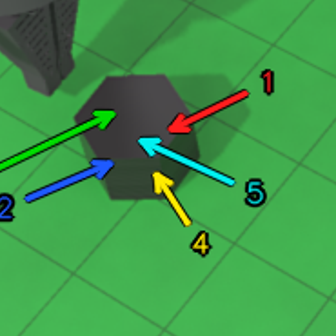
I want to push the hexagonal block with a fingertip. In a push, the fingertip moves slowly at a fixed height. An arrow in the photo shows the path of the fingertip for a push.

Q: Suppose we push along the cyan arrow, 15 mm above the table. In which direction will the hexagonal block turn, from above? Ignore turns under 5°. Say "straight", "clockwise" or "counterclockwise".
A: straight
